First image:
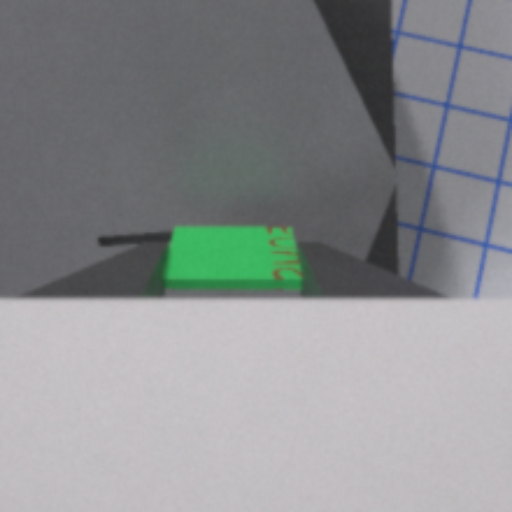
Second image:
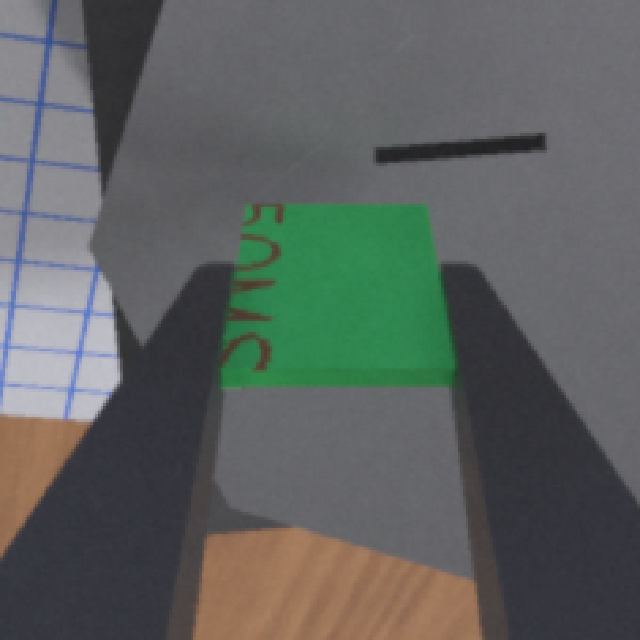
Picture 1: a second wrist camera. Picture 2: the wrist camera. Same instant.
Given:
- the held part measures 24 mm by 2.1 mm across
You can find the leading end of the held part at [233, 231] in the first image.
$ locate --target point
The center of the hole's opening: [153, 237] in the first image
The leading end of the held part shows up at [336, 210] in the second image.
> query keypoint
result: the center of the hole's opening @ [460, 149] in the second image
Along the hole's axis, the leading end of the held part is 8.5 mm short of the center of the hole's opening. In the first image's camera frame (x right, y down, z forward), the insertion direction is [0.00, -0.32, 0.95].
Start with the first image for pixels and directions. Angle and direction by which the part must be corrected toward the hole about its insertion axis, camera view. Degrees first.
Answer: 5° counterclockwise
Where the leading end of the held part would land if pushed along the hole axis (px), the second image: [336, 184]

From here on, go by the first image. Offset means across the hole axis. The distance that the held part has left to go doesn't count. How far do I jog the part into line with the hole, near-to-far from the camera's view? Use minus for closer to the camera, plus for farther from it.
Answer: +7.3 mm

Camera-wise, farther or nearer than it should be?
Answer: Nearer

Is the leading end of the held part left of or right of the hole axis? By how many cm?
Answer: 1.67 cm right
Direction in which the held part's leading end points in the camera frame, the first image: [0.00, -0.20, 0.98]
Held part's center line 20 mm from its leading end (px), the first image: [232, 261]
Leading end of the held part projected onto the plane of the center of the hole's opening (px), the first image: [233, 216]

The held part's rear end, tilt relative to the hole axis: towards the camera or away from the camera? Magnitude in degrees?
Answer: 7° towards

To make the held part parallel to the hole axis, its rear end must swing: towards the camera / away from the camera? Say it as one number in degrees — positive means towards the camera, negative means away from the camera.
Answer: -7
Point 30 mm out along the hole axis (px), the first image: [139, 302]
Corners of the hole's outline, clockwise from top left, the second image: [373, 147], [545, 133], [546, 150], [375, 165]
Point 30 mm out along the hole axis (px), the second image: [493, 246]
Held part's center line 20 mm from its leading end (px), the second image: [337, 305]
